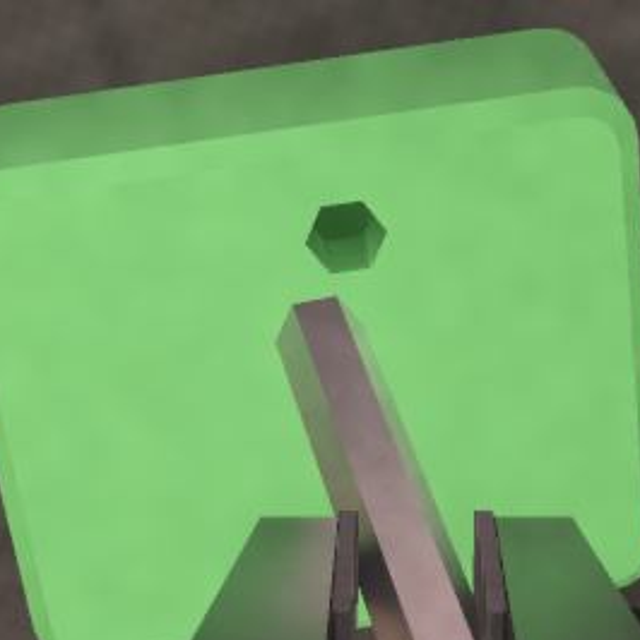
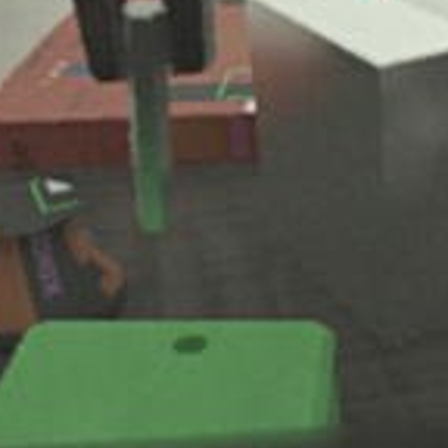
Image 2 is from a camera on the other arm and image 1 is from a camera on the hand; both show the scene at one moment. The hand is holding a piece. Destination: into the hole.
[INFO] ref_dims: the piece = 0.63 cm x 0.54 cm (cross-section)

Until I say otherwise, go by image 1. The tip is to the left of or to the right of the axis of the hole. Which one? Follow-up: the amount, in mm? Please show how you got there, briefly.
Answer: Tip at (317, 330), hole at (346, 237)
Gap along the axis ≈ 22.5 mm
Pushed straight in, it lands at (300, 218)
Its miss has a component of 41.9 px left
Scale that way ≈ 12.59 px/mm
Offset = 41.9 / 12.59 = 3.3 mm
Answer: 3.3 mm left

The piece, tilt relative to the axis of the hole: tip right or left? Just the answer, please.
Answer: left

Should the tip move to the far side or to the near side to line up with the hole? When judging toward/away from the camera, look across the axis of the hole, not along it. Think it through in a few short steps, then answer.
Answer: Image 1: tip at (317, 330), hole at (346, 237)
Image 2: tip at (155, 222), hole at (189, 344)
Let g be the gap along the axis, d the offset away from image 1's camera, and s the offset to the right in image 1
s ≈ -3.3 mm
In image 1 it looks 5.8 mm out along the axis: 0.36 g + 0.93 d + 0.03 s = 5.8
In image 2 it looks 20.4 mm out along the axis: 0.83 g - 0.54 d - 0.11 s = 20.4
Solving: g = 22.6 mm, d = -2.4 mm
Answer: far side

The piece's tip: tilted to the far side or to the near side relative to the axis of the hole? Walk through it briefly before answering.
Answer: Tip at (317, 330)
30 mm back along its center line: (416, 592)
If it were straight, that would be at (350, 534)
The difference has a component of 73.4 px to the far side
At about 14.84 px/mm, that's 73.4 / 14.84 = 4.9 mm
Its back end leans asin(4.9 / 30) = 9° that way, so its tip points to the near side
Answer: near side
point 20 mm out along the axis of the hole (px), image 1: (367, 336)
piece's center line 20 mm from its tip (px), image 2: (149, 118)
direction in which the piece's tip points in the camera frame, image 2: [0.00, 0.80, 0.60]
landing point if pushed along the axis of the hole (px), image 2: (172, 337)
